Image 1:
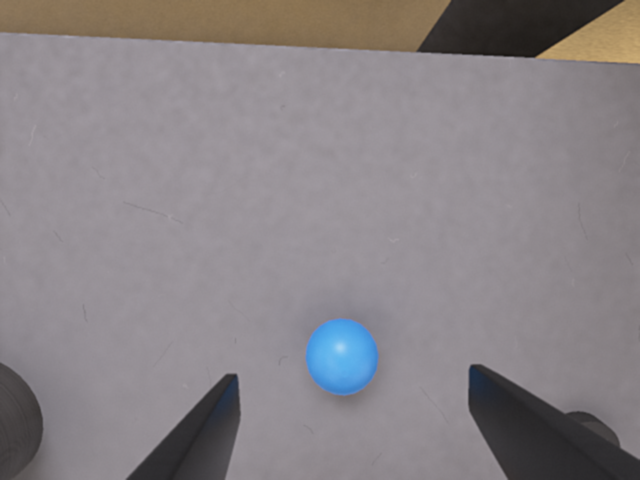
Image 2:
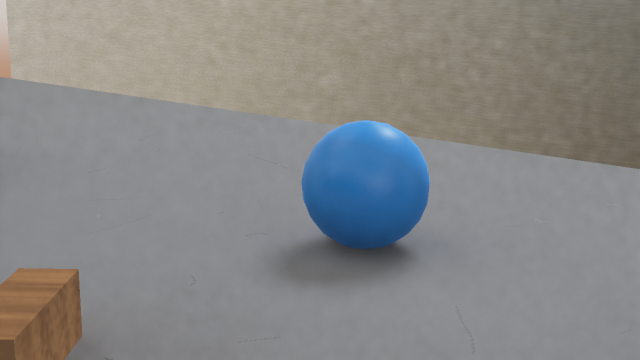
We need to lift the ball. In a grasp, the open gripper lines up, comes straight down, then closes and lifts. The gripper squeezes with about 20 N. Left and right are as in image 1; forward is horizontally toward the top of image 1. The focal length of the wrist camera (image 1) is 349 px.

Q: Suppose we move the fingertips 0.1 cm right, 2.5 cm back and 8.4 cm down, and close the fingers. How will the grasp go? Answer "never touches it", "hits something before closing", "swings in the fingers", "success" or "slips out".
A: success

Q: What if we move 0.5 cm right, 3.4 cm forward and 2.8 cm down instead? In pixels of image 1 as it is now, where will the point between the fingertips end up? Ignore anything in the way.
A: [360, 270]

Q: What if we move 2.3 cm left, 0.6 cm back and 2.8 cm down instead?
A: [290, 366]

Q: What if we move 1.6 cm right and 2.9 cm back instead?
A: [401, 470]

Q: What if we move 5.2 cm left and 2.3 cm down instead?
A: [214, 359]

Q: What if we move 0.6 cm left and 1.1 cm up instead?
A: [338, 412]

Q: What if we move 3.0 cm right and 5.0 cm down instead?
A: [406, 332]
